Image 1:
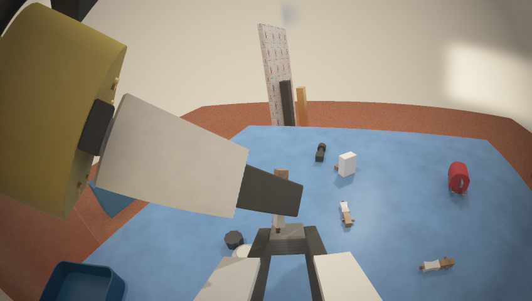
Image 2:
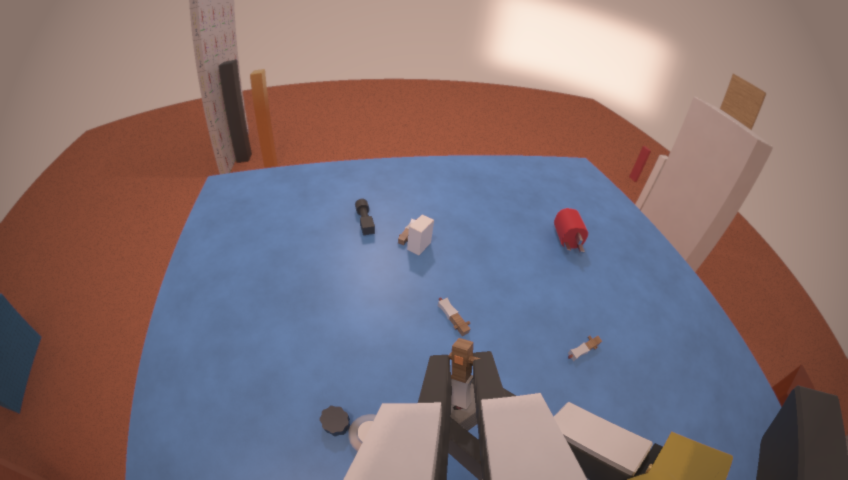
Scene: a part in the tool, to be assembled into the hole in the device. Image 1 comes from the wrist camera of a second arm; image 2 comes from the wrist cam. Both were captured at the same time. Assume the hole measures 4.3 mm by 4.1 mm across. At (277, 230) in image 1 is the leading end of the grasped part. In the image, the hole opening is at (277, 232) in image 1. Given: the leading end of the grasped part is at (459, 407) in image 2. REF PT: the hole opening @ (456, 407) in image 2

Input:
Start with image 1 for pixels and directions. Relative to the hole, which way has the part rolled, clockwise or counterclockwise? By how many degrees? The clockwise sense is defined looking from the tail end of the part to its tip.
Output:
Unclear from this view: somewhere between 0.0 deg and 43.0 deg counterclockwise. A closer look or another angle would help.
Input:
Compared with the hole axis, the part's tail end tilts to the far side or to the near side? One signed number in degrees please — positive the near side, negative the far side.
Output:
+0.4
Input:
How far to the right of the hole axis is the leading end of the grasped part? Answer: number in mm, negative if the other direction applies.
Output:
0.0
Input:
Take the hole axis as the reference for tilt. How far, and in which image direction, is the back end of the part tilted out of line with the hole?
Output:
6.2° to the right
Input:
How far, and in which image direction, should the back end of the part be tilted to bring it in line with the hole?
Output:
6.2° to the left
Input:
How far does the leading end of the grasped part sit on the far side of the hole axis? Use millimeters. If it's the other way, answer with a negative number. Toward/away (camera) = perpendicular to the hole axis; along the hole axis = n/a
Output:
-3.4
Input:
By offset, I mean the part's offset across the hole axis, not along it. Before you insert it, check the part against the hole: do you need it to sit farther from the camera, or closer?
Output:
Farther
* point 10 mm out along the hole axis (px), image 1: (277, 221)
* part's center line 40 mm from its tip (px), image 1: (280, 180)
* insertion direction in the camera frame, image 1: [0.07, 1.00, 0.03]
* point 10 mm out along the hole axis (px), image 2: (455, 397)
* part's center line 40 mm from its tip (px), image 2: (462, 356)
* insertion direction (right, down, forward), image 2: [0.12, 0.92, 0.37]
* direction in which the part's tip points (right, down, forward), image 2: [0.03, 0.95, 0.31]
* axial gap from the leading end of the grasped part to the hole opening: 3.1 mm
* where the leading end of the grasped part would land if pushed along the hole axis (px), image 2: (460, 410)
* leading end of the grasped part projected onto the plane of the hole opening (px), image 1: (277, 234)
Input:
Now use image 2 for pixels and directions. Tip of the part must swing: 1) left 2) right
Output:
2
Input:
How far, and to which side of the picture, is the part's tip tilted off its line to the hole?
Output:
5.0° to the left
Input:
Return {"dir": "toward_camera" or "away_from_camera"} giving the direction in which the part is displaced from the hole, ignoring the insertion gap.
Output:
{"dir": "toward_camera"}
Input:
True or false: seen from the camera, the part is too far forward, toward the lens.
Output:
True
